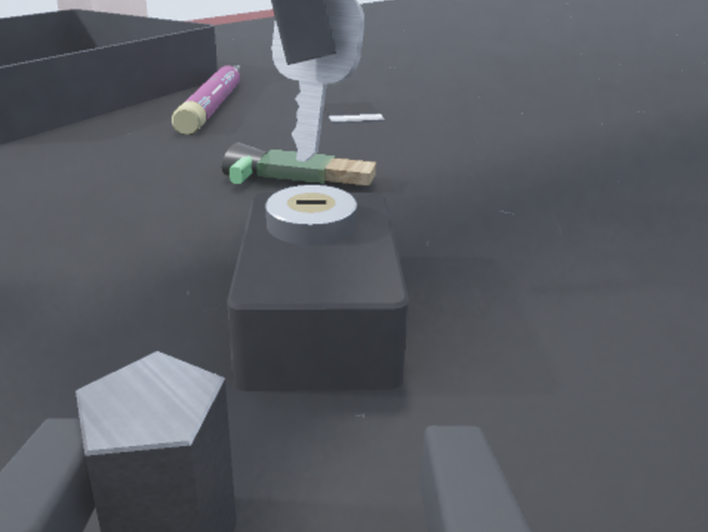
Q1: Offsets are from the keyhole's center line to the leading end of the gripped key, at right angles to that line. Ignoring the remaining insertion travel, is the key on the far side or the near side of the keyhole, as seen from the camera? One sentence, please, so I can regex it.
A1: It is on the far side.
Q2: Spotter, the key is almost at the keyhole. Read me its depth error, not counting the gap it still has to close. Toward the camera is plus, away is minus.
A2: -2.5 mm
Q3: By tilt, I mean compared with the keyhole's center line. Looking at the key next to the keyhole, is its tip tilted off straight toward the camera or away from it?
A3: Its tip is tilted off toward the camera.
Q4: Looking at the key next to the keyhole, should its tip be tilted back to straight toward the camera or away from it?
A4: Its tip should be tilted back away from the camera.
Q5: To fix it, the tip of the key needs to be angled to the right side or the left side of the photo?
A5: It needs to be angled to the right side.
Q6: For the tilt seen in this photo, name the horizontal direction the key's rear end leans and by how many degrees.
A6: Right, 8°
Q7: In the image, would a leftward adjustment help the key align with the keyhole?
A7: No
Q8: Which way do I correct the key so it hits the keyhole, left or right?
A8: right
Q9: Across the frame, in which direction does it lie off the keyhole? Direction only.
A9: left
